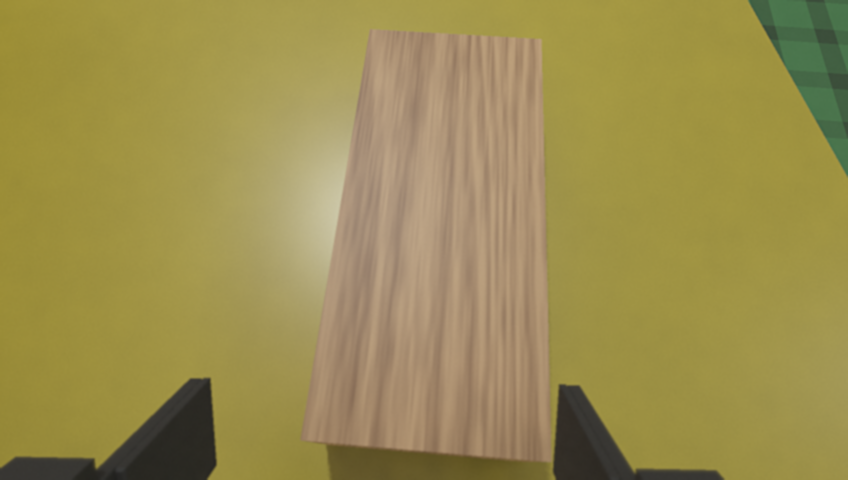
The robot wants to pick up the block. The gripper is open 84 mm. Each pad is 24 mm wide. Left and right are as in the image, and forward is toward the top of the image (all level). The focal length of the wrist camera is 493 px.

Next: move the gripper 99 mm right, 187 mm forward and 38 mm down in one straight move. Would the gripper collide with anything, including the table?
Yes

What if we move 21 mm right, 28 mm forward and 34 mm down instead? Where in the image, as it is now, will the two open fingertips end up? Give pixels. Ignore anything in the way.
(333, 340) and (585, 344)

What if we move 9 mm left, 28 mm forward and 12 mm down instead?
(216, 321) and (503, 326)

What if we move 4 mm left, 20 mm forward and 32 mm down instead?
(250, 362) and (510, 367)

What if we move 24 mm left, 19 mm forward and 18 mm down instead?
(170, 358) and (453, 363)

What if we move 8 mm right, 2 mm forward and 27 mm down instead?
(275, 420) and (557, 426)

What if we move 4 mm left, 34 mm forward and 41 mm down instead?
(266, 326) and (505, 330)
